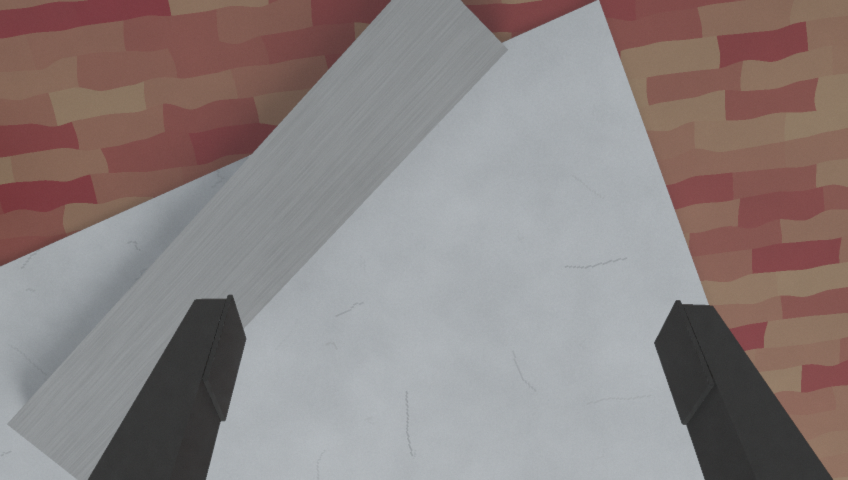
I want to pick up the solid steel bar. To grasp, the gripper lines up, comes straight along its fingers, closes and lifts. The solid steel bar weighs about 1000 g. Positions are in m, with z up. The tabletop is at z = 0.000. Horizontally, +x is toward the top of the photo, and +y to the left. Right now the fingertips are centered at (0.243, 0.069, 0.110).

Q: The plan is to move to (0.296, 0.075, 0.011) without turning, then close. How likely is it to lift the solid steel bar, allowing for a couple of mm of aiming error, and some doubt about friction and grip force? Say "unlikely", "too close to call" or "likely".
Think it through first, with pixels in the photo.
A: Open fingertips: (291, 103) and (546, 108)
Their height above the table: 0.011 m
Way in: a finger hits the solid steel bar at (290, 130).
Answer: unlikely

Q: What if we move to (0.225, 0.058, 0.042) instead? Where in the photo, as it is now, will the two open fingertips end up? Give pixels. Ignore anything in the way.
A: (330, 309) and (606, 312)

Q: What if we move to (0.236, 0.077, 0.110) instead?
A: (206, 349) and (627, 353)

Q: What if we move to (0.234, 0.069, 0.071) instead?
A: (280, 308) and (606, 312)

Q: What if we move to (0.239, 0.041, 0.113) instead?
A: (361, 337) and (787, 341)

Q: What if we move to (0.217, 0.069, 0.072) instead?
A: (281, 365) and (604, 368)

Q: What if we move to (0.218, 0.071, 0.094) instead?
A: (254, 390) and (623, 393)

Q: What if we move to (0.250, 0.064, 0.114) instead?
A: (256, 291) and (696, 297)

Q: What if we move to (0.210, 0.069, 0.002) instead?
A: (319, 315) and (550, 318)
